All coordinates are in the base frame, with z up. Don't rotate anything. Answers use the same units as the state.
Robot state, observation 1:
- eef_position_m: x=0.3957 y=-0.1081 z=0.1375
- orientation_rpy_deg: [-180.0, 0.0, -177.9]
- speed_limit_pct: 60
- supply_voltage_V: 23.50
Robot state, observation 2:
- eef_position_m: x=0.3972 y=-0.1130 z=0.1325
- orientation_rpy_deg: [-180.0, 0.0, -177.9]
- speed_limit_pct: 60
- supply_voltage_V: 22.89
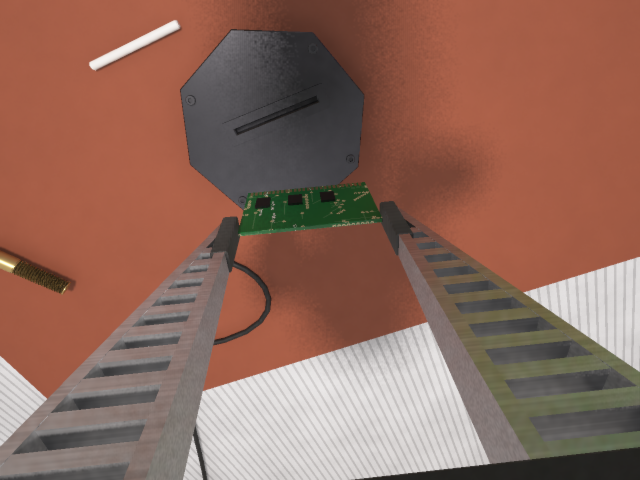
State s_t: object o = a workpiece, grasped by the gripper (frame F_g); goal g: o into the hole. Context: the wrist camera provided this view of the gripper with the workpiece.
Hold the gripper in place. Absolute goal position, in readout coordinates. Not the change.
x=0.3972 y=-0.1130 z=0.1325
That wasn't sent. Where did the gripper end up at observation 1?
x=0.3957 y=-0.1081 z=0.1375
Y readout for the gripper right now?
-0.1130 m
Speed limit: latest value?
60%
